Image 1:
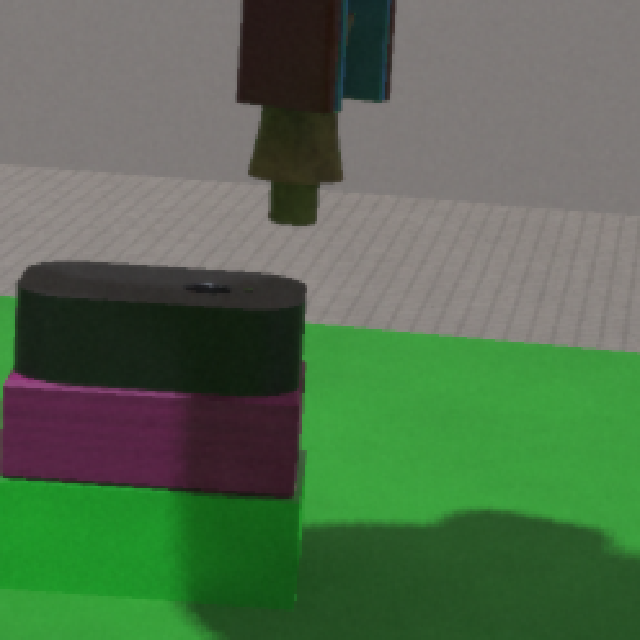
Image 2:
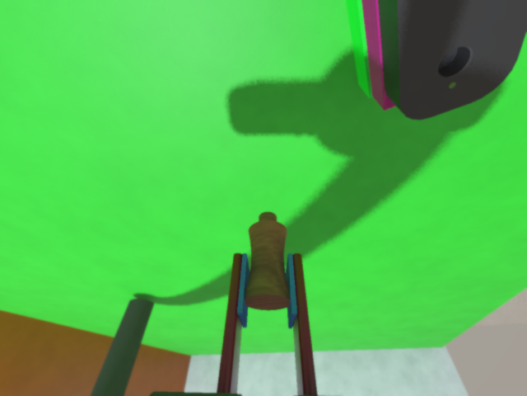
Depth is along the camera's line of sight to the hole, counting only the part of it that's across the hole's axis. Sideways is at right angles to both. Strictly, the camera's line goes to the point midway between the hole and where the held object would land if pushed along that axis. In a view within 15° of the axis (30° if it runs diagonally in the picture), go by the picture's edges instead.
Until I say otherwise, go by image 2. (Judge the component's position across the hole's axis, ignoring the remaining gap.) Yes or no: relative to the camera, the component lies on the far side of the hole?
Yes

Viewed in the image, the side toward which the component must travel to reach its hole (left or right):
Right

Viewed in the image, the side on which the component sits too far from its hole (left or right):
Left

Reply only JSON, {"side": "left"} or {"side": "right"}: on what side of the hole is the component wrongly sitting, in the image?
{"side": "left"}
